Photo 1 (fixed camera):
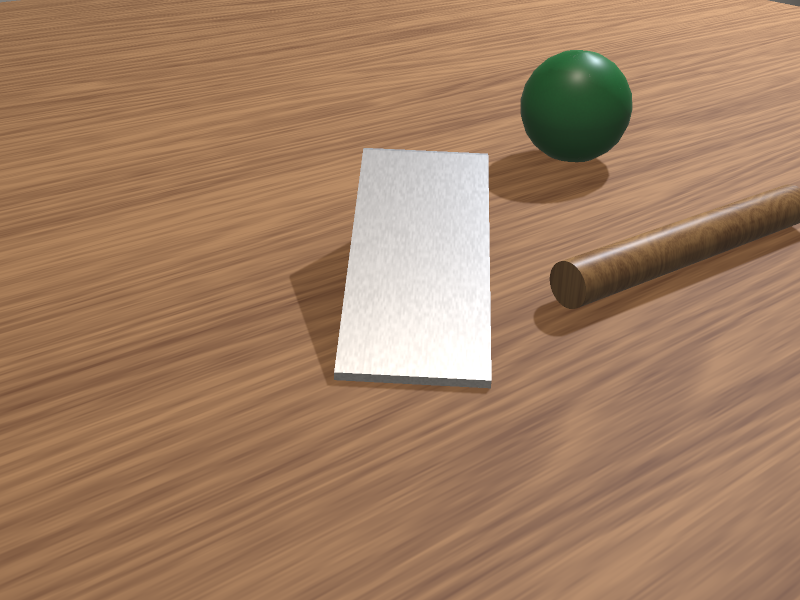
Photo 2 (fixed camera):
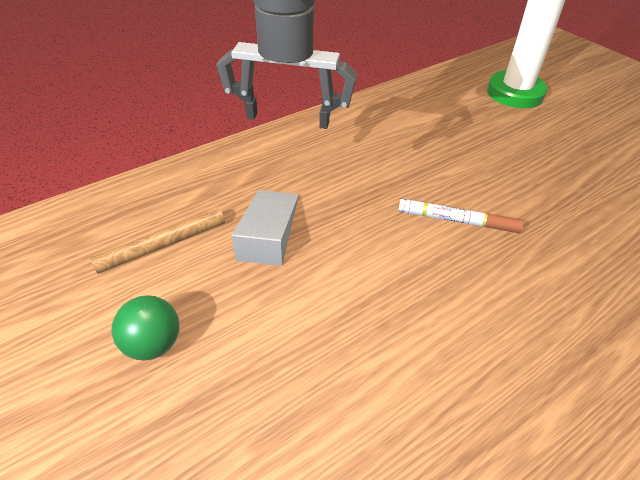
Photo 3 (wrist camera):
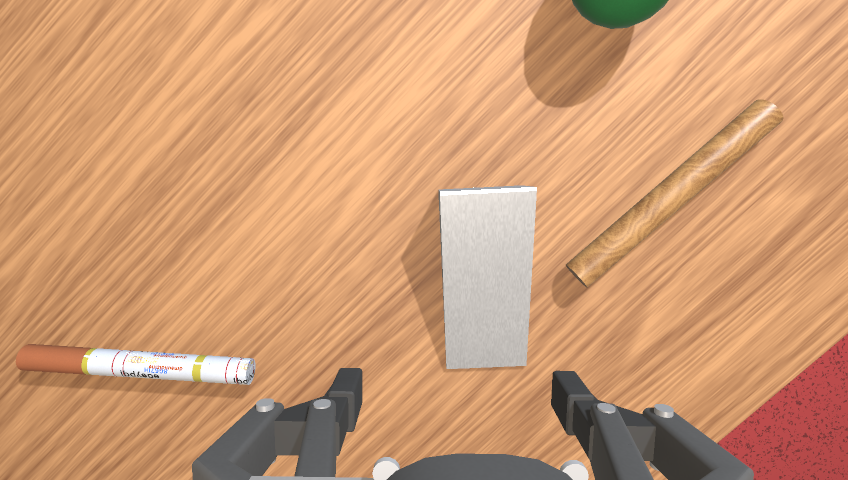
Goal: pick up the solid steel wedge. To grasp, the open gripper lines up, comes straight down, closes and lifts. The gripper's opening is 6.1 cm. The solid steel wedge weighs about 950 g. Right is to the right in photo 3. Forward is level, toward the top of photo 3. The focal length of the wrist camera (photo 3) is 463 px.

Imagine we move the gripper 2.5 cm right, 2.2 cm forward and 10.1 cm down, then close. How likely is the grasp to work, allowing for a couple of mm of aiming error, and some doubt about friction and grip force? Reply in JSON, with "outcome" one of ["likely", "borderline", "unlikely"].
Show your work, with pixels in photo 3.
Open fingertips: (434, 262) and (548, 263)
Their height above the table: 3.9 cm
Way in: clear.
Between the pads: nothing. They close 1.0 cm short of it.
Answer: {"outcome": "unlikely"}
